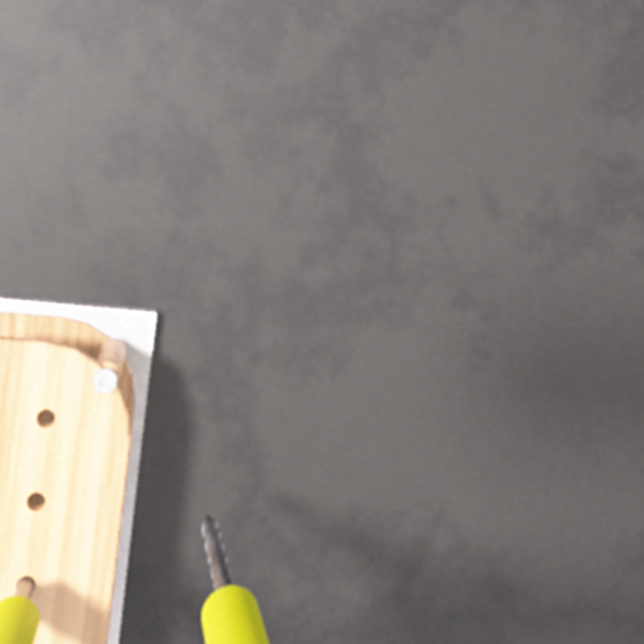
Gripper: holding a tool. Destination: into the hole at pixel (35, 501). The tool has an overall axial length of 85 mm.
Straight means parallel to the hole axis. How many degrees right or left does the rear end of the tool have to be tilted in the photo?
4° left.
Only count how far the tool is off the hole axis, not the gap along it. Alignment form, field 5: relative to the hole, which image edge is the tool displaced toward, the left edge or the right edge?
Right edge
